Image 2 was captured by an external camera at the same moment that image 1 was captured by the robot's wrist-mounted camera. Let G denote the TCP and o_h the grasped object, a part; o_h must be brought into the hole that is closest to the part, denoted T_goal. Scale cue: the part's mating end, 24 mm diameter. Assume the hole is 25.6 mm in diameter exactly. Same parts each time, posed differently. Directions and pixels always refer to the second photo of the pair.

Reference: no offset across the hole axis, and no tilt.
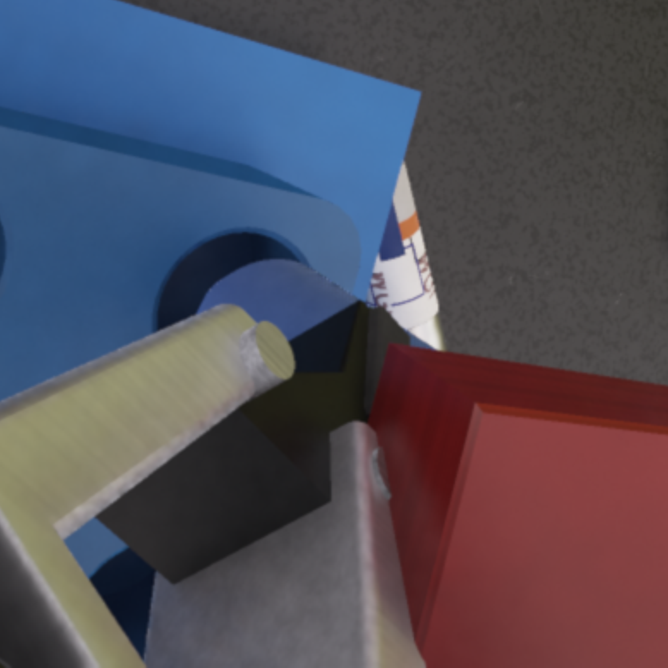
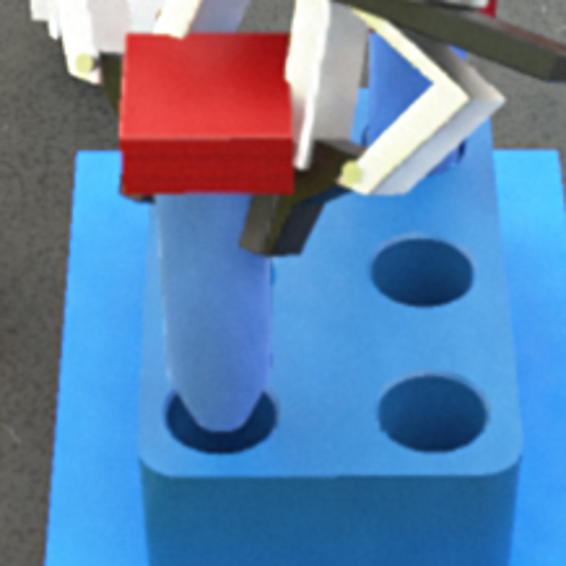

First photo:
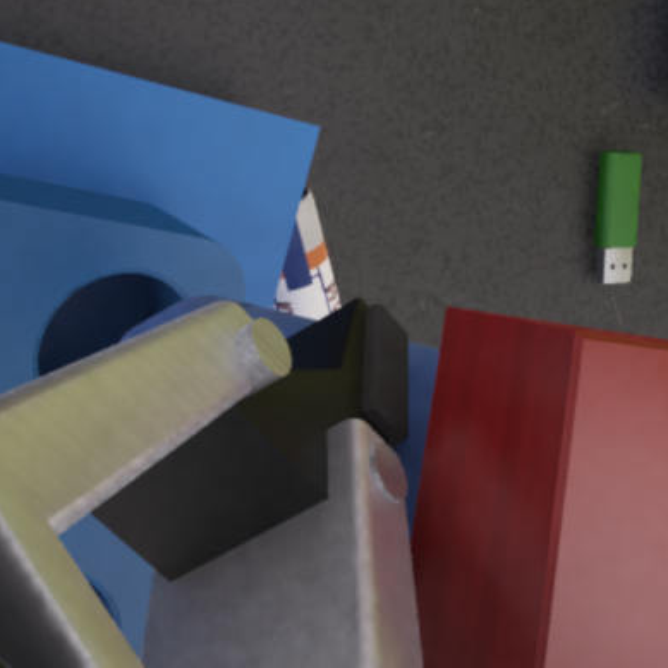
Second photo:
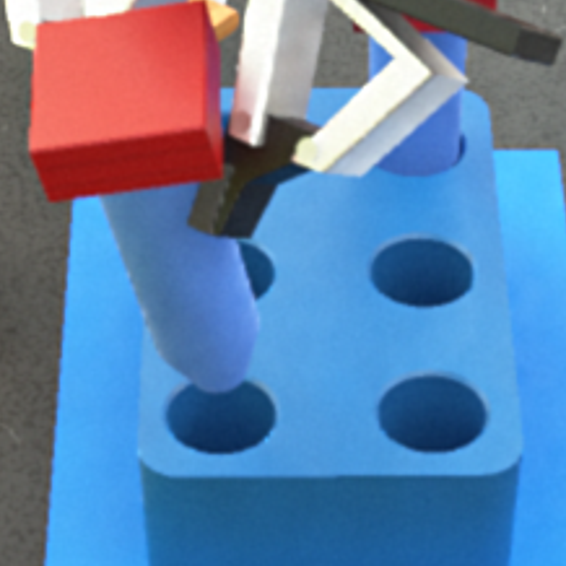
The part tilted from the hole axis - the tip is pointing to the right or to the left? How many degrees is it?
right, 11 deg
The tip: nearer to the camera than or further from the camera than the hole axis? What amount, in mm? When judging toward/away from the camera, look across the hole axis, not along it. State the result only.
nearer, 3 mm
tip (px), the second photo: (220, 369)
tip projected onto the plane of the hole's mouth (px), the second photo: (222, 420)
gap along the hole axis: 16 mm

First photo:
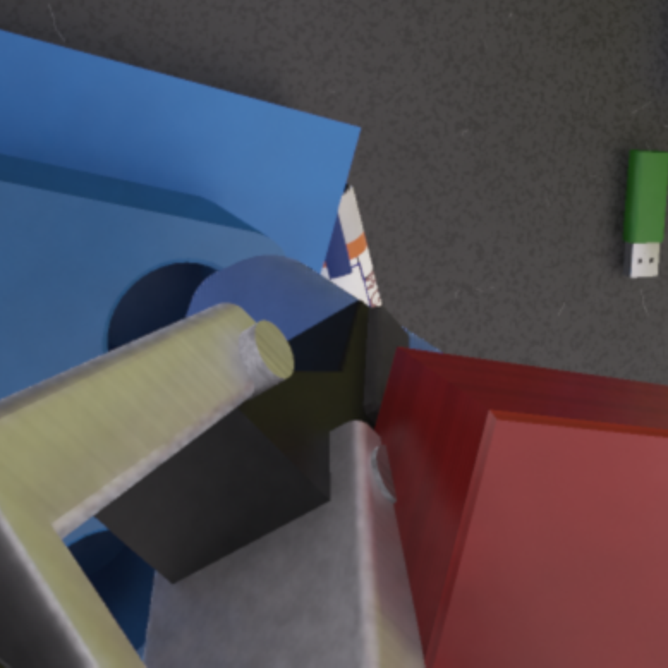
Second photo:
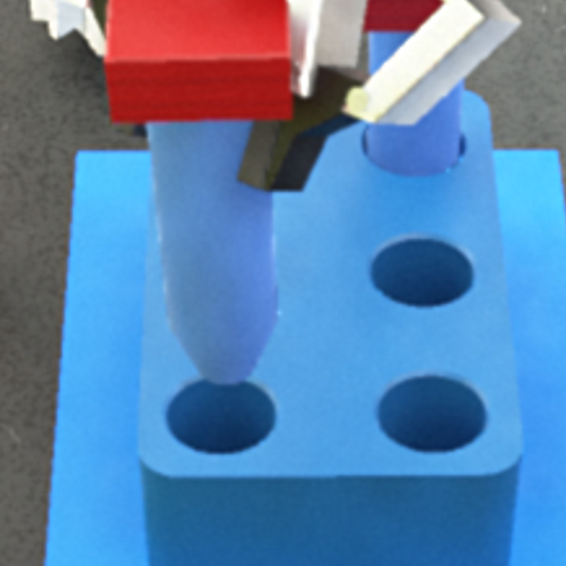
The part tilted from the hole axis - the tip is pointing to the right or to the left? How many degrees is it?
right, 2 deg
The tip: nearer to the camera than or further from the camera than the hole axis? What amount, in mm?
nearer, 12 mm
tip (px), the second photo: (226, 364)
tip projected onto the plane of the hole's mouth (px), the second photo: (229, 448)
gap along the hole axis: 26 mm
